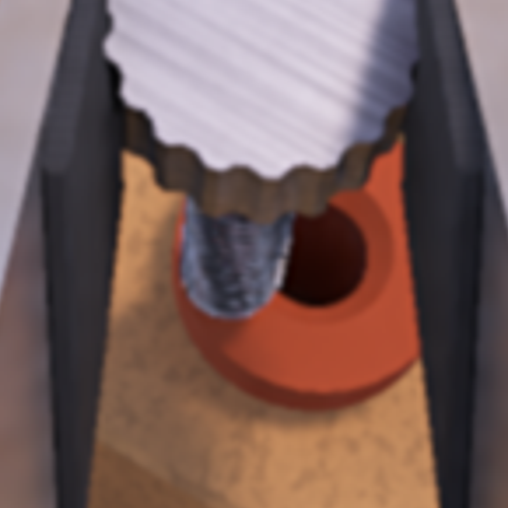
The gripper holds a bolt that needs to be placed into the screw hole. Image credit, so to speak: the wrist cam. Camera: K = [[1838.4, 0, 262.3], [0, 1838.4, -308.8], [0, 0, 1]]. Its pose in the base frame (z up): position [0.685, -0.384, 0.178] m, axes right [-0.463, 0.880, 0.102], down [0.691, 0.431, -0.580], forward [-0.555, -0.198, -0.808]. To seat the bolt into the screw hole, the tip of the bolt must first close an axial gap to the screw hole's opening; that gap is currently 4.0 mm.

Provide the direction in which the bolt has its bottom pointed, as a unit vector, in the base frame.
[0.01, 0.05, -1.00]
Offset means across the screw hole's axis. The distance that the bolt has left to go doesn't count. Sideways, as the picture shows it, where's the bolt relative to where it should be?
Too far left
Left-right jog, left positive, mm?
-5.9 mm
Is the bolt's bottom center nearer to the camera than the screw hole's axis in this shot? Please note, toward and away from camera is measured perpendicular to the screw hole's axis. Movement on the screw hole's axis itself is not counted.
yes
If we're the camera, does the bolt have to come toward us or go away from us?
away from us
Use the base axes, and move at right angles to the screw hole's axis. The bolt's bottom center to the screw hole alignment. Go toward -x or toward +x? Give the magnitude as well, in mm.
6.5 mm -x
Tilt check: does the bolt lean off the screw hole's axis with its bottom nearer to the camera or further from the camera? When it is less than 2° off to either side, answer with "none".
none
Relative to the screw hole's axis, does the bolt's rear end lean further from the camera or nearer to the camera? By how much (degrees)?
1° further
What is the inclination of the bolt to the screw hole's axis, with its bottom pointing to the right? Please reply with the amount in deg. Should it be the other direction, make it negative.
+3
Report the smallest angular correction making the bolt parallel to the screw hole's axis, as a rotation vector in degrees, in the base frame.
[-3, 0, 0]
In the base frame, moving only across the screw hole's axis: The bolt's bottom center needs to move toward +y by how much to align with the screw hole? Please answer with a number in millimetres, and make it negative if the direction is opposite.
+4.9
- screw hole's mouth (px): x=317, y=245
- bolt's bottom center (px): x=230, y=269
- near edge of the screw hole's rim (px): x=301, y=297
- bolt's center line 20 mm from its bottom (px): x=245, y=166
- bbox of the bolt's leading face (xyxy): [181, 222, 279, 319]
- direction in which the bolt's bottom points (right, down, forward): [-0.06, 0.61, 0.79]
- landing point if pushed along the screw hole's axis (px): x=225, y=286
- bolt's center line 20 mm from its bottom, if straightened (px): x=256, y=174
